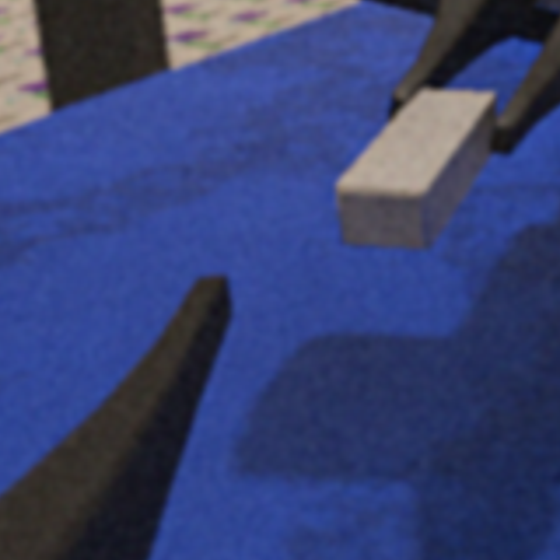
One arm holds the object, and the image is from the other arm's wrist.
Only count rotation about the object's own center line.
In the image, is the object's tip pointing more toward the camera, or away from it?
Toward
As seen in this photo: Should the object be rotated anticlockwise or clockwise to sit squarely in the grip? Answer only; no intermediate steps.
Clockwise
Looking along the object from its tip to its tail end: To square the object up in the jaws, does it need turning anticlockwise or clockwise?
Clockwise
